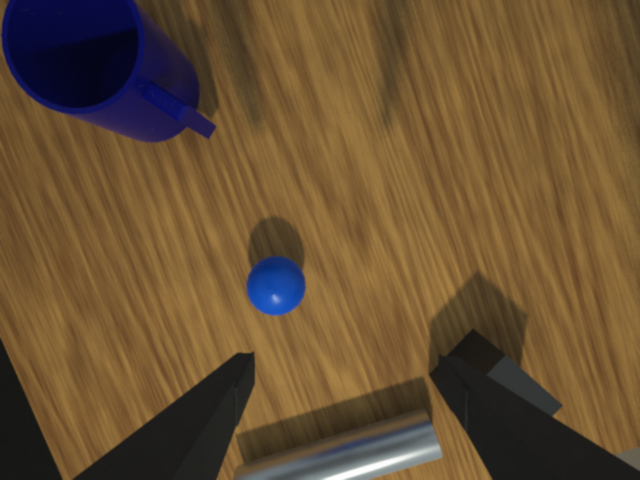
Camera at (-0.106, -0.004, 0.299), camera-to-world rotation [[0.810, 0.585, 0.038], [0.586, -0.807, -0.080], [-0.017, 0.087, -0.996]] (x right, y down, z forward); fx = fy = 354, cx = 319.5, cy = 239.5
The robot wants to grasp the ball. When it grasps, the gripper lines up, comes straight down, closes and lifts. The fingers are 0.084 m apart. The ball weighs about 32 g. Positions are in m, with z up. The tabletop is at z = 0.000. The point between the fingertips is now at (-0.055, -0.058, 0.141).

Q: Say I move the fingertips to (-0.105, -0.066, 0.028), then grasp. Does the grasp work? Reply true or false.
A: true
